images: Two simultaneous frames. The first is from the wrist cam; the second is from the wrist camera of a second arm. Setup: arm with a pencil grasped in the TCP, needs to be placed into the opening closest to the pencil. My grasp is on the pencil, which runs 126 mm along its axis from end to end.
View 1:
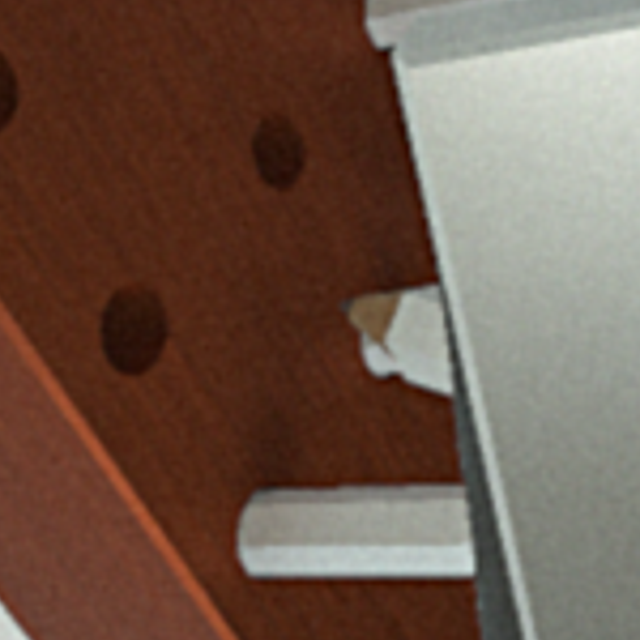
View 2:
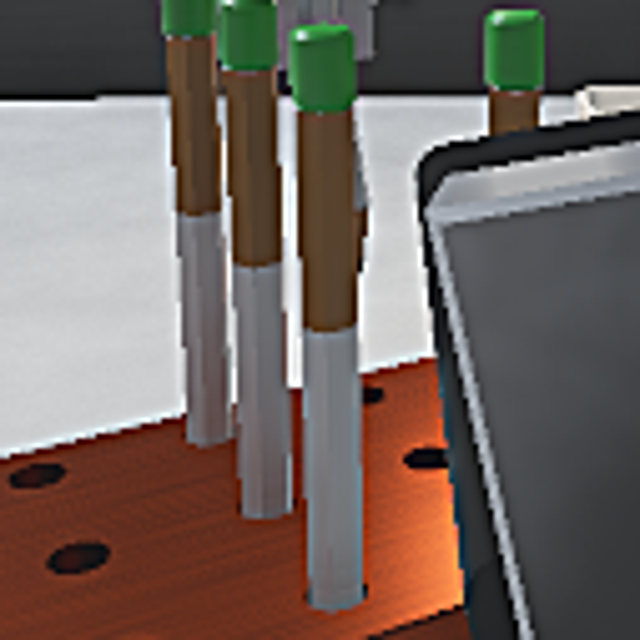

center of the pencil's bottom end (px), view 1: (342, 305)
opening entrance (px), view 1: (134, 329)
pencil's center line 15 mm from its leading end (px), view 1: (427, 331)
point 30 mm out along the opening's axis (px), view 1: (340, 309)
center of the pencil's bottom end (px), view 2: (360, 275)
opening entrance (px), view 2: (362, 396)
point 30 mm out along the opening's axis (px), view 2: (359, 272)
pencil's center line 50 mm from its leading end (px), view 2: (324, 55)
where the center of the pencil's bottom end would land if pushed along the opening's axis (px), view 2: (362, 398)
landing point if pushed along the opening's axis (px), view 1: (140, 325)
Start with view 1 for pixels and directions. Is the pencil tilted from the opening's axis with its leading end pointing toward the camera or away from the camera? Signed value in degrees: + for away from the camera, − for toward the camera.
+17
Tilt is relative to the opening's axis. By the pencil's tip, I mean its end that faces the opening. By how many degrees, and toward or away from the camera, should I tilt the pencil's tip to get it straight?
17 degrees, toward the camera.
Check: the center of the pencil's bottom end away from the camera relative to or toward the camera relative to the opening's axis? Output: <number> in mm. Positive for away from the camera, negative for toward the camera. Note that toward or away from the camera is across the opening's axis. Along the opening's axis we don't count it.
+0.8
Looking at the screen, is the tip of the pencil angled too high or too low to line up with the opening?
Too high
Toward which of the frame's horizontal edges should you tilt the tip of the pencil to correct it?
Toward the bottom edge
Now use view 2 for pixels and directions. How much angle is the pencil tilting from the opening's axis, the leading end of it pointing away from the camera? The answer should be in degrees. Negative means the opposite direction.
-20
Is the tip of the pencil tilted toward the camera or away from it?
toward
